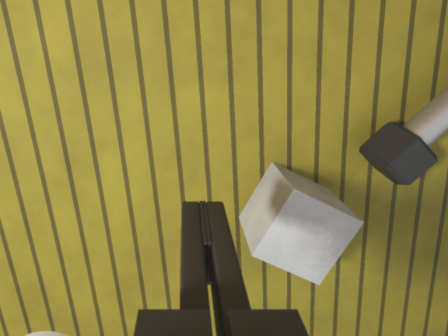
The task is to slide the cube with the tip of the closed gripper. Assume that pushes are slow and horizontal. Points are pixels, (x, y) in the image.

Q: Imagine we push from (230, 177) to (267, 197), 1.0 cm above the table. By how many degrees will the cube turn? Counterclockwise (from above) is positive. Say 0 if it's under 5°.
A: 0
